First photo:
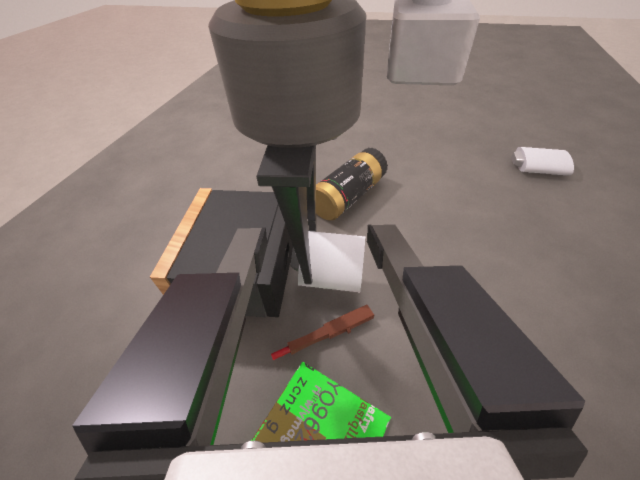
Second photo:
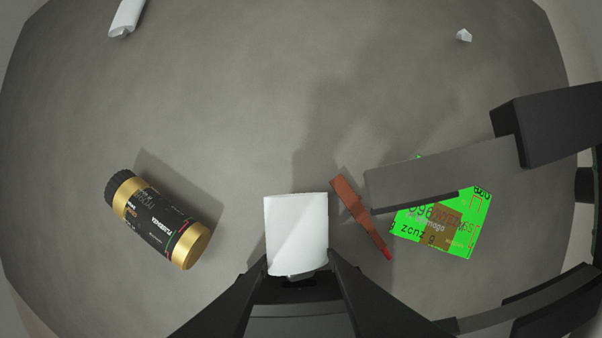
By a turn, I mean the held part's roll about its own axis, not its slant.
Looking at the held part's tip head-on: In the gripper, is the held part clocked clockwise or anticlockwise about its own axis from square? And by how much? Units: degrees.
clockwise, 29.5°
